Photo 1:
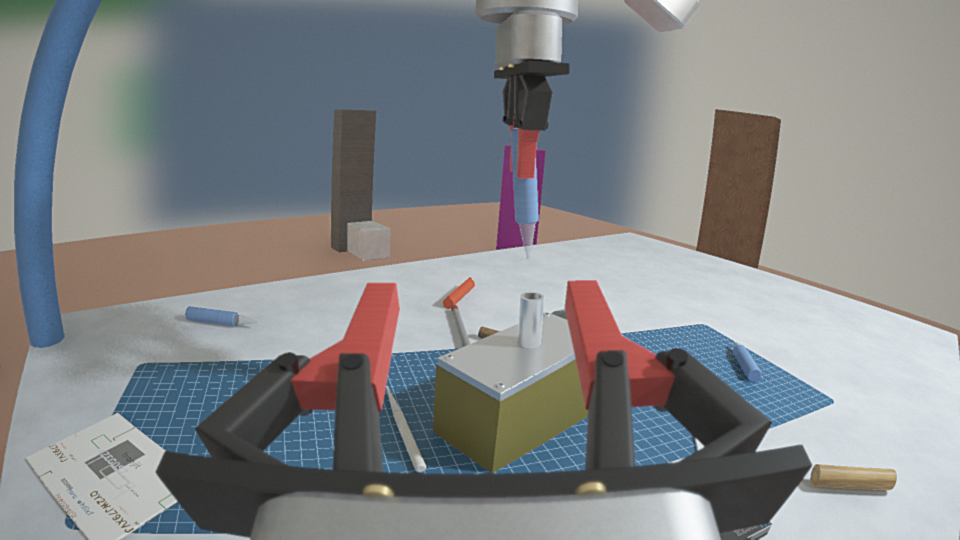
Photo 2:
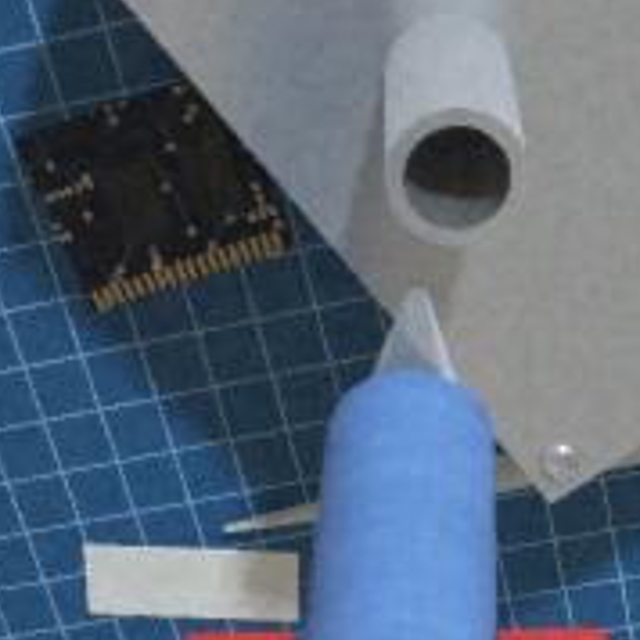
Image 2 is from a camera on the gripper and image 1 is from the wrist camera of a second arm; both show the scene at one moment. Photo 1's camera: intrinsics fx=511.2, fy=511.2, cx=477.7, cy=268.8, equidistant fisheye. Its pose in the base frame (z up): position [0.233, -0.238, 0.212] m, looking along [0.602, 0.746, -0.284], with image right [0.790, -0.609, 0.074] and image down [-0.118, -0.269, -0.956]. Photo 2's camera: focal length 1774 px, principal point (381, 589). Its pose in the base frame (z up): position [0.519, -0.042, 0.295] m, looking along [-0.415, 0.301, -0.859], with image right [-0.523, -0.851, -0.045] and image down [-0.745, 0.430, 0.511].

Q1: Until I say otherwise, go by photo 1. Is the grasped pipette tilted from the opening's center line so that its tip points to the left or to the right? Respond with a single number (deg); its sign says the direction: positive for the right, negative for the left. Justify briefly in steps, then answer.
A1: Tip at (528, 258)
50 mm back along its center line: (525, 184)
If it were straight, that would be at (532, 184)
The difference has a component of 7.0 px to the left
At about 1.56 px/mm, that's 7.0 / 1.56 = 4.5 mm
Its tail end leans asin(4.5 / 50) = 5° that way, so its tip points to the right
Answer: +5

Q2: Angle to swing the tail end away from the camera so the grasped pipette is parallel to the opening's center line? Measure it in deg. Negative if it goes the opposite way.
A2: -1

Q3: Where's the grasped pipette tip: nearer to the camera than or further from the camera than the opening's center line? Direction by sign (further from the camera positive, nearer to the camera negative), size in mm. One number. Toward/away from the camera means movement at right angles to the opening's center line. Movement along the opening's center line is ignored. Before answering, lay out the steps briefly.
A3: Photo 1: tip at (528, 258), opening at (532, 296)
Photo 2: tip at (417, 297), opening at (457, 178)
Let g be the gap along the axis, d the offset away from photo 1's camera, and s the offset to the right in photo 1
s ≈ -4.0 mm
In photo 1 it looks 24.6 mm out along the axis: 0.93 g + 0.38 d = 24.6
In photo 2 it looks -5.2 mm across the axis (right is positive): -0.94 d + 0.33 s = -5.2
Solving: g = 24.8 mm, d = 4.1 mm
Answer: +4.1

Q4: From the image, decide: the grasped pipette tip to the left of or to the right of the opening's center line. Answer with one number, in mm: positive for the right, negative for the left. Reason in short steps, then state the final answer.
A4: Tip at (528, 258), opening at (532, 296)
Gap along the axis ≈ 24.9 mm
Pushed straight in, it lands at (526, 293)
Its miss has a component of 5.9 px to the left
Scale that way ≈ 1.47 px/mm
Offset = 5.9 / 1.47 = 4.0 mm
Answer: -4.0
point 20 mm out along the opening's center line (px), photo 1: (534, 268)
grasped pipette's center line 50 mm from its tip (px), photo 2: (401, 610)
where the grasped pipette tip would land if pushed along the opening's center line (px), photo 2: (413, 204)

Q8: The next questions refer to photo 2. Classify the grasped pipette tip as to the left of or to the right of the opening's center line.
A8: left

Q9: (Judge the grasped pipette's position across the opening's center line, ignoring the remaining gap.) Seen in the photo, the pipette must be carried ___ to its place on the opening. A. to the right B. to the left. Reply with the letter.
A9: A
